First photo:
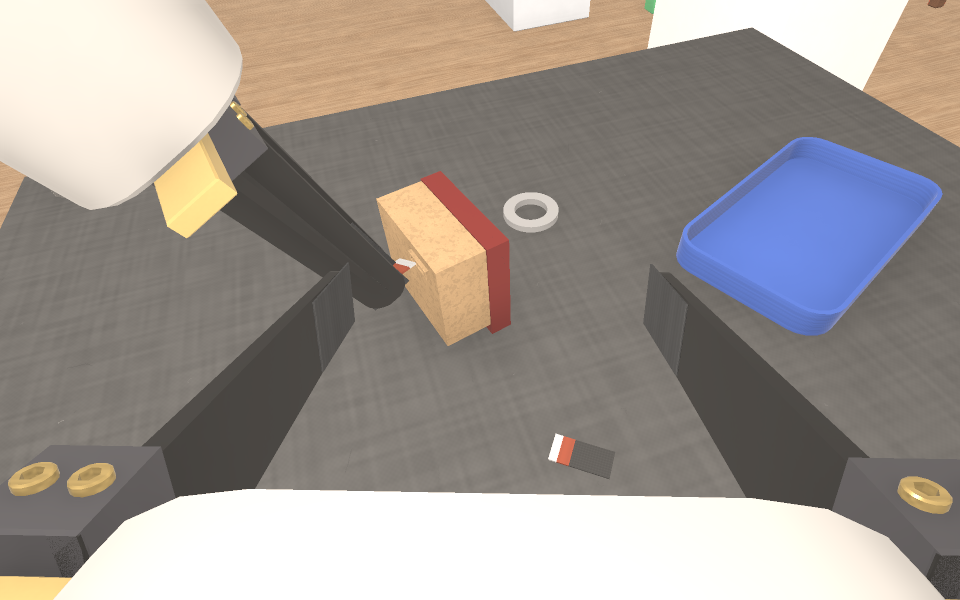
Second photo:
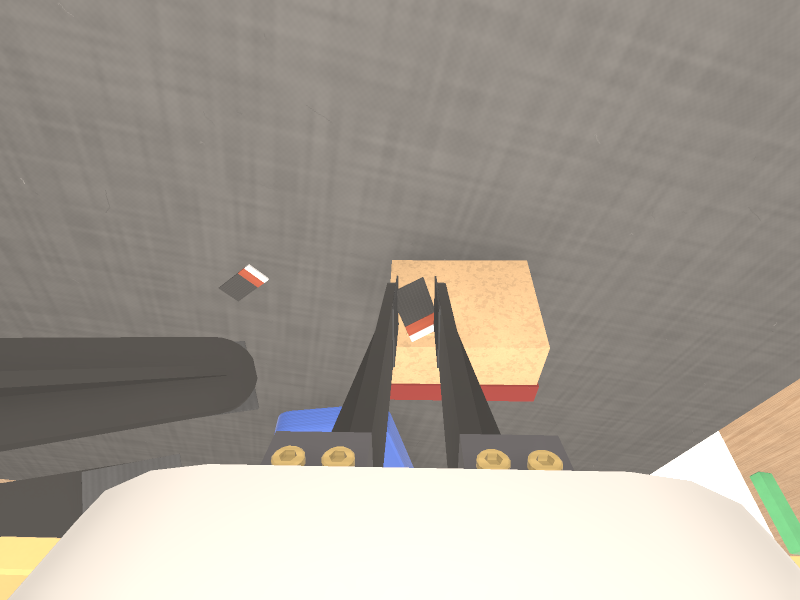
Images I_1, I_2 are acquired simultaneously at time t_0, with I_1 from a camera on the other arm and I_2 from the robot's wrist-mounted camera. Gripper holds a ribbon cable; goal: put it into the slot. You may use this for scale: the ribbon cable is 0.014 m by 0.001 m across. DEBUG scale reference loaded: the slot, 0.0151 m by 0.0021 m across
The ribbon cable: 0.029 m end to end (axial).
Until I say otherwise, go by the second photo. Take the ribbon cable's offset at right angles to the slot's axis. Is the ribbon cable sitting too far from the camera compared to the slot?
No

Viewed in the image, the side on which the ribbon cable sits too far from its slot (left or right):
Left

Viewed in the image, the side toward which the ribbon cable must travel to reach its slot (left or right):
Right

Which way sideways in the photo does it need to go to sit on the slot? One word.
right

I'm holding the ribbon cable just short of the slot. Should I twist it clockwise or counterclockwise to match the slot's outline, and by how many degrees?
Clockwise, 22 degrees.

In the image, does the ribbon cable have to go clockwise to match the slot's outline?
Yes.

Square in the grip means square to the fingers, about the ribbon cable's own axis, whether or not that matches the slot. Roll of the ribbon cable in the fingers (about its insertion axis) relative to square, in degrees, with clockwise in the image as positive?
-22°

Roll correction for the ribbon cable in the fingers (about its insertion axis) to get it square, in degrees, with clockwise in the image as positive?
22°

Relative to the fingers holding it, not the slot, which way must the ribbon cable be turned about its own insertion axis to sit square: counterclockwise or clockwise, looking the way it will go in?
Clockwise

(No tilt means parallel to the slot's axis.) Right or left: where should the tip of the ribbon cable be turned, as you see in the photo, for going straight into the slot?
left

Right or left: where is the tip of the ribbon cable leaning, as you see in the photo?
right

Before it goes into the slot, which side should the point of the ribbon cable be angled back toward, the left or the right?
It should be angled back toward the left.
